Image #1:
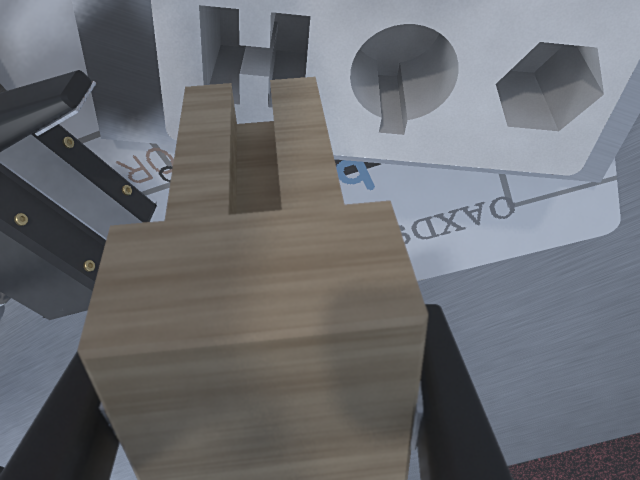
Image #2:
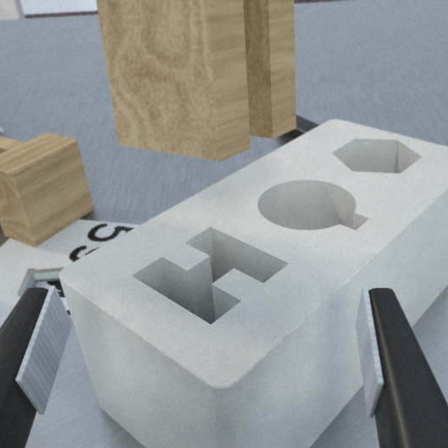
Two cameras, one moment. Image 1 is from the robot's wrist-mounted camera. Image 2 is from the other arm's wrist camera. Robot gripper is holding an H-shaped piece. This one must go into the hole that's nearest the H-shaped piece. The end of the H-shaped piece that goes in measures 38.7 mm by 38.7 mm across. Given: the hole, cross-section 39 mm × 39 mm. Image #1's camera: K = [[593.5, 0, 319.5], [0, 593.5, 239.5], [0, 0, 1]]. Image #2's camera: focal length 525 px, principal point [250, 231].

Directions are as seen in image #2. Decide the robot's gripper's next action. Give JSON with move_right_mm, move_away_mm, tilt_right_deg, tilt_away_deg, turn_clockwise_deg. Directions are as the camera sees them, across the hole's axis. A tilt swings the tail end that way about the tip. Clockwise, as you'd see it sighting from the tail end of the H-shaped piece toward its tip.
{"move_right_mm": -4.1, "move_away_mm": -4.1, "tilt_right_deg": -1, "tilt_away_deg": -9, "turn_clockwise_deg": 7}
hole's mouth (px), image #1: [254, 61]
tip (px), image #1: [257, 138]
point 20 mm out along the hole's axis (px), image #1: [248, 90]
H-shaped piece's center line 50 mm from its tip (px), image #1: [262, 239]
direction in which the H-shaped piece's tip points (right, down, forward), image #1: [-0.10, -0.64, 0.76]
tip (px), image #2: [209, 136]
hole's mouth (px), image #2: [210, 269]
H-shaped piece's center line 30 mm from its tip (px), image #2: [200, 32]
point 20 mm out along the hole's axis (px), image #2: [205, 221]
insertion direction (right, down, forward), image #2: [0.05, 0.83, 0.55]
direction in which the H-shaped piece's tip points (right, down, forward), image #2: [0.05, 0.91, 0.41]
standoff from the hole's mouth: 47.7 mm
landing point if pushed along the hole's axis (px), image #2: [221, 261]
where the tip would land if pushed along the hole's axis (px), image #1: [269, 62]
